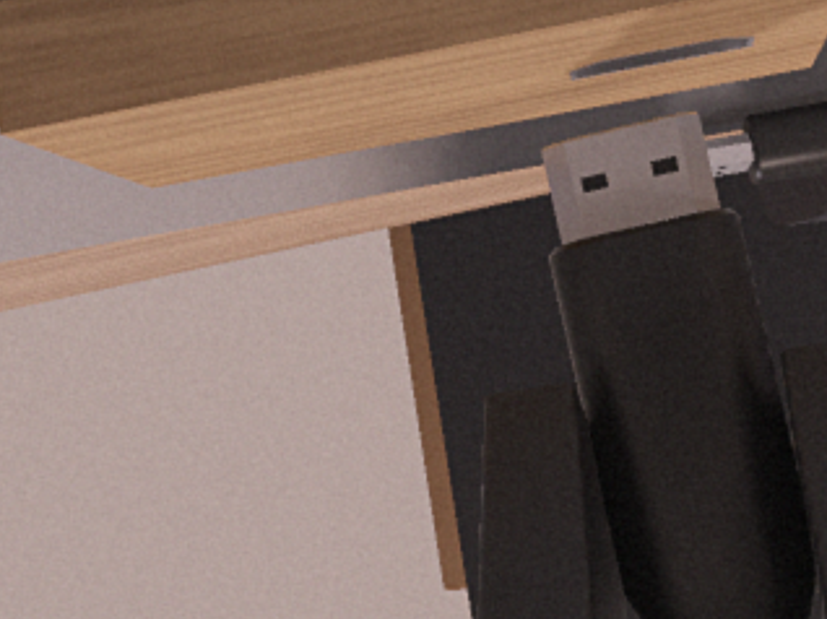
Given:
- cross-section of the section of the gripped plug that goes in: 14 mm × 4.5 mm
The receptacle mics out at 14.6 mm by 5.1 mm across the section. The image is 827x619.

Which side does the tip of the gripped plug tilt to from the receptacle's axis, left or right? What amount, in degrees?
3 degrees left
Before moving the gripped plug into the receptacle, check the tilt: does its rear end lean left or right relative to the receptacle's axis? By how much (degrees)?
3 degrees right
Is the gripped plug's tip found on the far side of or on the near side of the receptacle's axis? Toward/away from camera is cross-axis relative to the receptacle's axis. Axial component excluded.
far side
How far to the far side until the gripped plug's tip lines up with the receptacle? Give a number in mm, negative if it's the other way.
-5.1
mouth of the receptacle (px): (661, 56)
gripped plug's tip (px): (618, 130)
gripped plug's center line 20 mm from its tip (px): (669, 351)
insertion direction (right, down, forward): [-0.15, -0.99, 0.05]
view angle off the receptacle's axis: 79 degrees
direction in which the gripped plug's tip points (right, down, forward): [-0.21, -0.98, 0.05]
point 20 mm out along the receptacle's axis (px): (699, 289)
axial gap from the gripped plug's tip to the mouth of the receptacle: 4.8 mm
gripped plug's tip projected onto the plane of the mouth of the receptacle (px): (609, 77)
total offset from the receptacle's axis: 6.8 mm
